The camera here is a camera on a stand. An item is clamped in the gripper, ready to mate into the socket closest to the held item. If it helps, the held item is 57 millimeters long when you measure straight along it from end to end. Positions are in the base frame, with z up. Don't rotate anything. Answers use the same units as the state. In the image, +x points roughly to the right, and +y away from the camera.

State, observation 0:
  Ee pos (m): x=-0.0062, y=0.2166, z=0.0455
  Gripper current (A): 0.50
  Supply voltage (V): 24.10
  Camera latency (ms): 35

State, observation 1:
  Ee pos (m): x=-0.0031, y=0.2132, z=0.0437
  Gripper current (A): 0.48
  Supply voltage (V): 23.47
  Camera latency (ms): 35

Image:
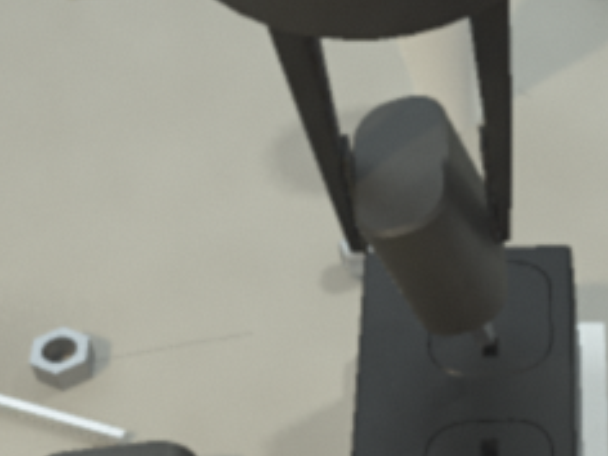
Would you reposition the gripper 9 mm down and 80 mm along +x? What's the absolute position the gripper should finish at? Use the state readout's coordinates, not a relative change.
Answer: x=0.0769, y=0.2132, z=0.0347

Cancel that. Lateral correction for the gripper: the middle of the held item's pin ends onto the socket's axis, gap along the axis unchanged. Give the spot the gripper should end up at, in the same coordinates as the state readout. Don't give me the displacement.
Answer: x=-0.0023, y=0.2203, z=0.0437

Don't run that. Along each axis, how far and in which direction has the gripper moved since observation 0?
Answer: x=0.0031, y=-0.0034, z=-0.0018
